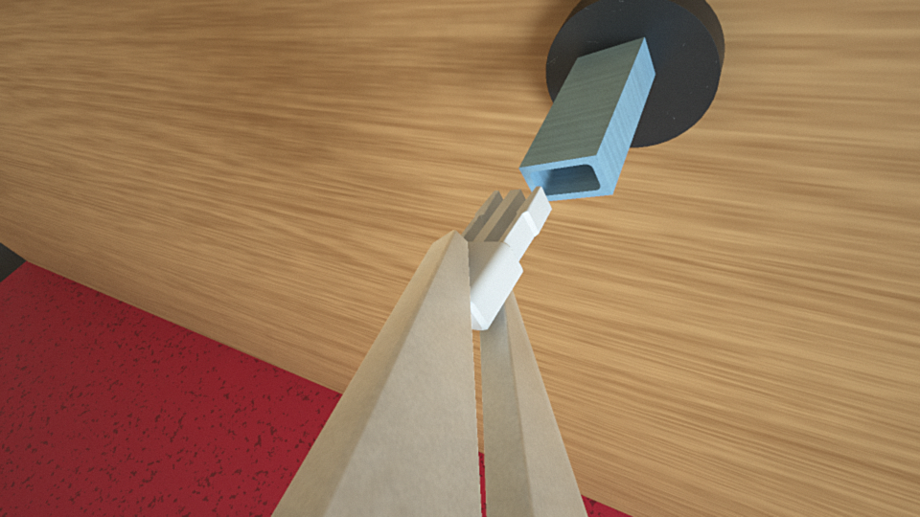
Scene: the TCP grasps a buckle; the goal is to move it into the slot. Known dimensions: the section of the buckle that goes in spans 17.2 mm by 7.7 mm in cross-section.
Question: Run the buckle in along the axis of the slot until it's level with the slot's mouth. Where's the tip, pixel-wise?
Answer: (534, 175)
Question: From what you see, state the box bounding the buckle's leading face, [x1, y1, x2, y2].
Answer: [493, 185, 552, 212]
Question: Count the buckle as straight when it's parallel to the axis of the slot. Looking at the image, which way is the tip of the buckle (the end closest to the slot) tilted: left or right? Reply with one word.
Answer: right
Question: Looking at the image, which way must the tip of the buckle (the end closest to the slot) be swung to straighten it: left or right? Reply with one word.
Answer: left
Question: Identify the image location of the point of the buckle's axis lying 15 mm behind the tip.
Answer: (496, 237)
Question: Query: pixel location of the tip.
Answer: (522, 199)
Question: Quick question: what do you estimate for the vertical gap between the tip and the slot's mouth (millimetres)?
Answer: 9.9
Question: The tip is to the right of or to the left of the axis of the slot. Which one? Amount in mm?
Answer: 8.1 mm left
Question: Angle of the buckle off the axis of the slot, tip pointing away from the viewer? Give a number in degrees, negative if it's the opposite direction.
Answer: 1
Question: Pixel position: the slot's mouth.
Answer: (564, 180)
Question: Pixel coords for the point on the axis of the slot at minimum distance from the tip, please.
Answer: (553, 206)
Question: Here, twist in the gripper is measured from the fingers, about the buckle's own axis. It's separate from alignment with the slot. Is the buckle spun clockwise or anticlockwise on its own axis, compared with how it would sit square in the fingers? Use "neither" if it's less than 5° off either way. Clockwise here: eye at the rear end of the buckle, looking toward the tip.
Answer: Clockwise
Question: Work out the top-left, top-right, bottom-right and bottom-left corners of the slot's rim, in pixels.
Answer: (528, 172), (591, 163), (602, 189), (540, 196)
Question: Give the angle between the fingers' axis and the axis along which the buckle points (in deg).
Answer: 33
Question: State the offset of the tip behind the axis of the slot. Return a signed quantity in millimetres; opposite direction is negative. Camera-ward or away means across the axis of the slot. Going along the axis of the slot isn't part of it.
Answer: 2.8
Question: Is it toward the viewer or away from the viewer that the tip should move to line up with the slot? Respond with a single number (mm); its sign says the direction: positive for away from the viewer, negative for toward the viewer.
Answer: -2.8
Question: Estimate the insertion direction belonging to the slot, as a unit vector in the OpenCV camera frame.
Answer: [0.41, -0.74, 0.53]
